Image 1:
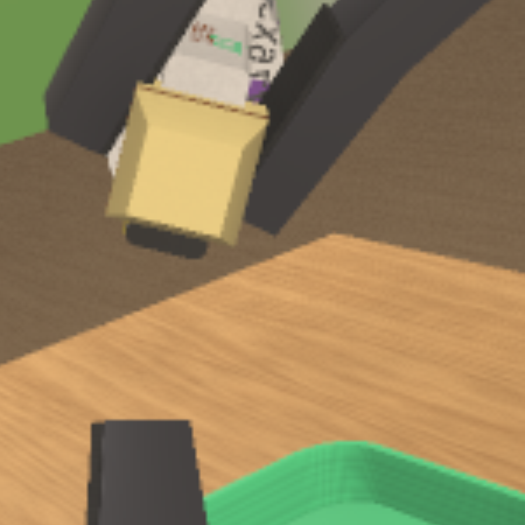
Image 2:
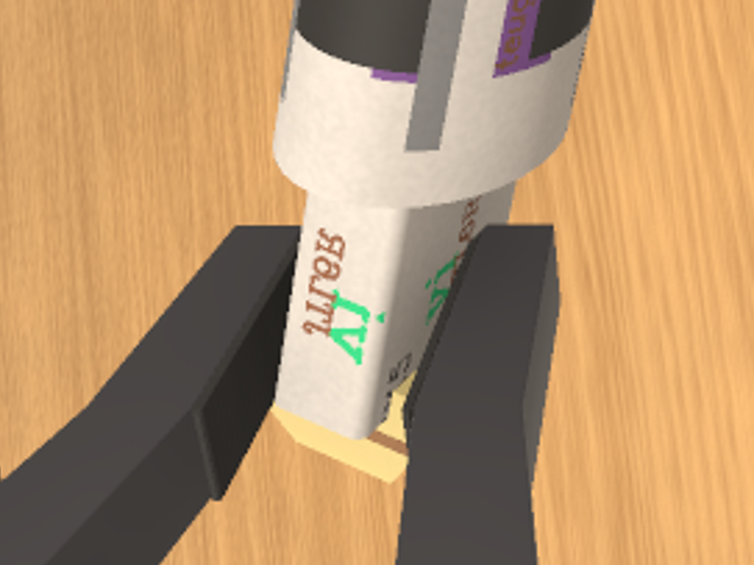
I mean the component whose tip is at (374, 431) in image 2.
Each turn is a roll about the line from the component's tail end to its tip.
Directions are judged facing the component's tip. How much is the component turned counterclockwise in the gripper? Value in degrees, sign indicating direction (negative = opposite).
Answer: 16
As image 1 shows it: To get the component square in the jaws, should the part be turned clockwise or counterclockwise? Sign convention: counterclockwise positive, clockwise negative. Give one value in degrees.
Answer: -16
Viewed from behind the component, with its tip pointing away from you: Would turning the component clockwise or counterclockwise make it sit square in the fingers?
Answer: counterclockwise
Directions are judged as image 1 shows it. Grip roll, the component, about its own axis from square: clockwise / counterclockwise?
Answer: counterclockwise
